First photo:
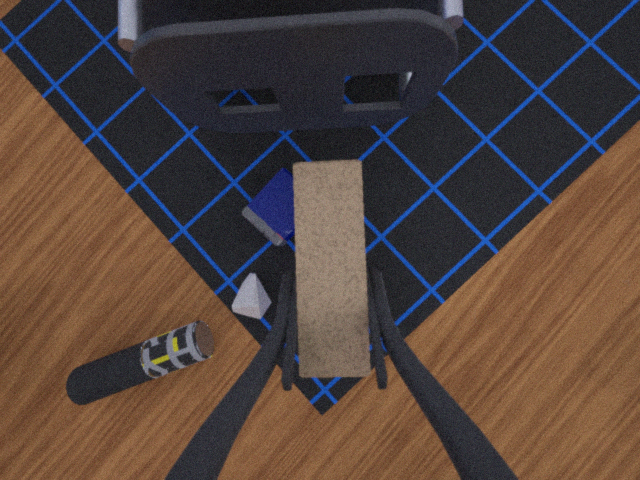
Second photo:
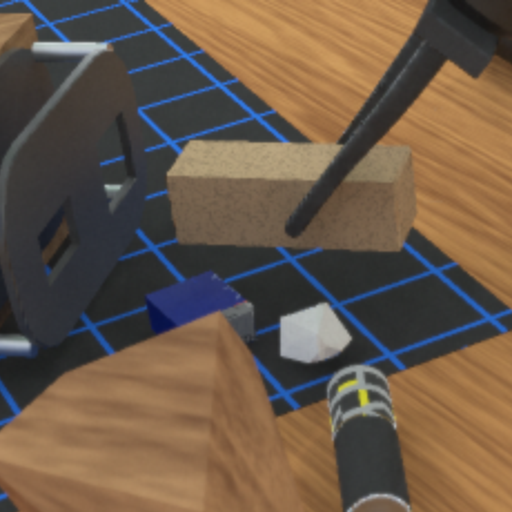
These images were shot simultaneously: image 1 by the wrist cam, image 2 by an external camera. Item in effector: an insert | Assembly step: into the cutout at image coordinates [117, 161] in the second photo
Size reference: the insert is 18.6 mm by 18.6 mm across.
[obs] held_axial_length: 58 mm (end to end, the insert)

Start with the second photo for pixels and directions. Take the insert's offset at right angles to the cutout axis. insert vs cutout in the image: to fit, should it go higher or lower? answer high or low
high

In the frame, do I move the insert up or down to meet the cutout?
up

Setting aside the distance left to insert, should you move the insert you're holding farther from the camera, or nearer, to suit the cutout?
Farther
